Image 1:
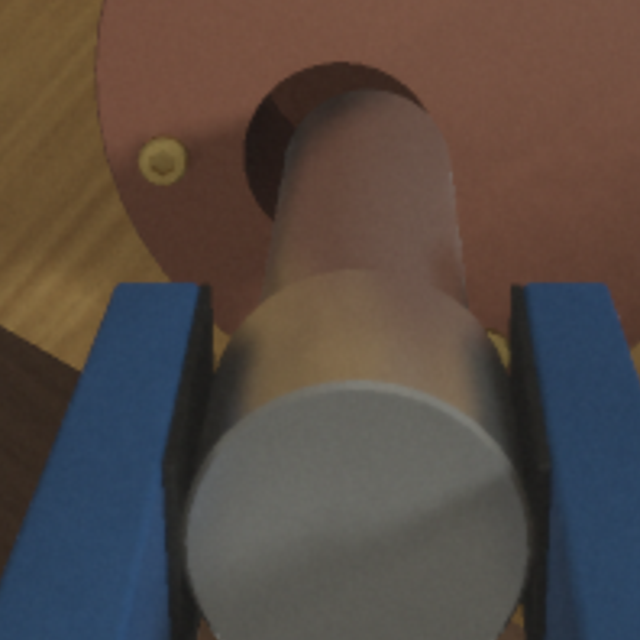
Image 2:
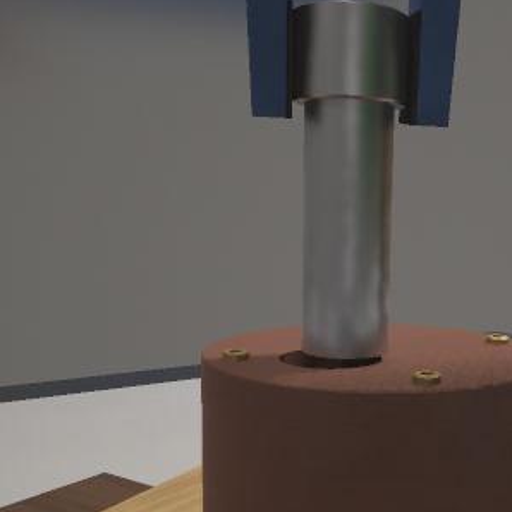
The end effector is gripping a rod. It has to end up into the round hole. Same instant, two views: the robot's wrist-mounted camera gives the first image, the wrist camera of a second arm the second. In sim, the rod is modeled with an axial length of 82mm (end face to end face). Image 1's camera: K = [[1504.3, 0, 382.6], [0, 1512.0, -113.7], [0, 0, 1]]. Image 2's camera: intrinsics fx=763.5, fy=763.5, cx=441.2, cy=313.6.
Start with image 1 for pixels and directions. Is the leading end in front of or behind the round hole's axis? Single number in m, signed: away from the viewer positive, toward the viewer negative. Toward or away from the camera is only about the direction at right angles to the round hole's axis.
0.0008

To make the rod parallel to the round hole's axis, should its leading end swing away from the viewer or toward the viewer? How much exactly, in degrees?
0 degrees

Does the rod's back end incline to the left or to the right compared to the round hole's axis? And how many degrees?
0 degrees
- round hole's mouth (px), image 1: (341, 156)
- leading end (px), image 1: (367, 169)
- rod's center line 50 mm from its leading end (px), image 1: (362, 351)
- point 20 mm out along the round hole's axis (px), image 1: (336, 215)
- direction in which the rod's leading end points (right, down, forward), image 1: [0.00, -0.18, 0.98]
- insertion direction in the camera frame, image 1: [0.00, -0.18, 0.98]
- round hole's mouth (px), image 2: (330, 357)
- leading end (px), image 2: (345, 350)
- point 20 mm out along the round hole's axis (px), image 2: (332, 280)
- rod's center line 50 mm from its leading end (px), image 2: (348, 151)
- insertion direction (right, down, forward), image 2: [-0.03, 0.99, 0.14]
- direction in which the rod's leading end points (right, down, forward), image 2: [-0.03, 0.99, 0.14]
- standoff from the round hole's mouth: 0.0022 m
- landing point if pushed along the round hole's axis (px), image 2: (345, 358)
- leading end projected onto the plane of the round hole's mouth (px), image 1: (367, 163)
